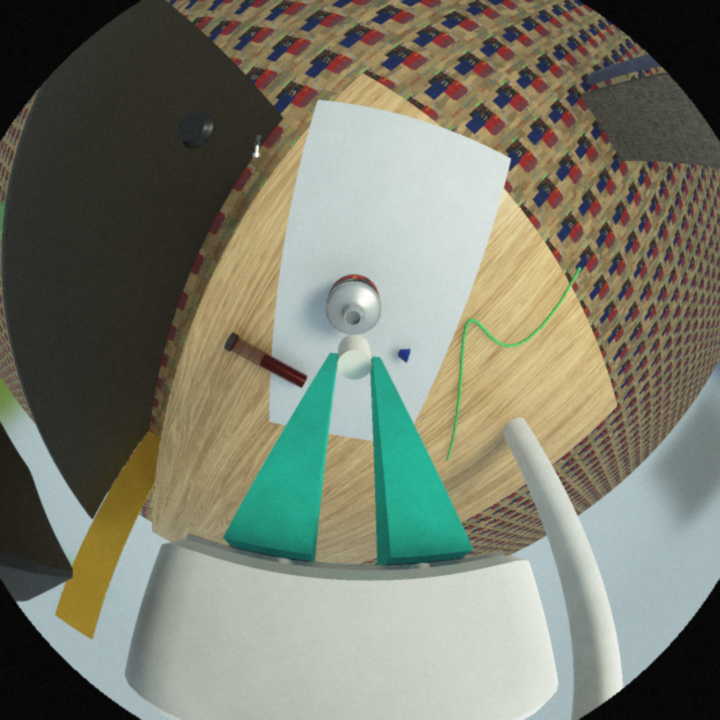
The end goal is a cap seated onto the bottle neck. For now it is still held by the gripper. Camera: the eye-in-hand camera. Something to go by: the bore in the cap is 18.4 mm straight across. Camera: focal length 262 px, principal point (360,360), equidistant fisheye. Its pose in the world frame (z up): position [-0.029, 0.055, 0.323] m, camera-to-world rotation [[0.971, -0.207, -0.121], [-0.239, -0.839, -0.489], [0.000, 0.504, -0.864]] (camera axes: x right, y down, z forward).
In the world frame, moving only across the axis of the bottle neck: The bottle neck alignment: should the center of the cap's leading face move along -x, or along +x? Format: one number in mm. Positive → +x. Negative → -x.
-3
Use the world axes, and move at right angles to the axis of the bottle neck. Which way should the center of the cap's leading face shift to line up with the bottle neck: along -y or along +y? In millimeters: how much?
-y, 4 mm
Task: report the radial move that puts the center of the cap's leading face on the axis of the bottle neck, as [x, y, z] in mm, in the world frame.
[-3.5, -3.7, 0.0]
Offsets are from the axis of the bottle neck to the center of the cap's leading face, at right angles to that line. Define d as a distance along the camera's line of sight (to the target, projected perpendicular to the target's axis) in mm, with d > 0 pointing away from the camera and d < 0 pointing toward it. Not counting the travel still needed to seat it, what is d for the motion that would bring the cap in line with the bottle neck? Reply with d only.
5
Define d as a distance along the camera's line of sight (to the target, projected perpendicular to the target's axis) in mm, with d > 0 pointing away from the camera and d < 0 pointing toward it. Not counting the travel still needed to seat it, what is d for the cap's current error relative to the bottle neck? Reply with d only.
-5
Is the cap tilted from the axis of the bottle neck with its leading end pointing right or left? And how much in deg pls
left, 3°
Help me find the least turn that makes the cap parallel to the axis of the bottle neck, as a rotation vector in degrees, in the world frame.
[-1, -2, 0]
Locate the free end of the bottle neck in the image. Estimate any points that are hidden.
(352,318)
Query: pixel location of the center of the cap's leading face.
(353,348)
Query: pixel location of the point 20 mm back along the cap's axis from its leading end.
(354,363)
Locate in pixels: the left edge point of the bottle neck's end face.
(343,317)
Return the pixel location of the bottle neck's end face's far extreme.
(352,326)
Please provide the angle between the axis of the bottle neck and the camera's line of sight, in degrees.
21°
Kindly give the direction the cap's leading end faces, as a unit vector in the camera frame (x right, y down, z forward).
[-0.05, -0.51, 0.86]
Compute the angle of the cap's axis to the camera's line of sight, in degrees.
28°
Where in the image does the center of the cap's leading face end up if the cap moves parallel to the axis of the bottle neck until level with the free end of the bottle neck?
(355,313)
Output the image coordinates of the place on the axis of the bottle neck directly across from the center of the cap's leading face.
(350,354)
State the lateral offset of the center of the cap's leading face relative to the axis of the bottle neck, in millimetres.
5 mm
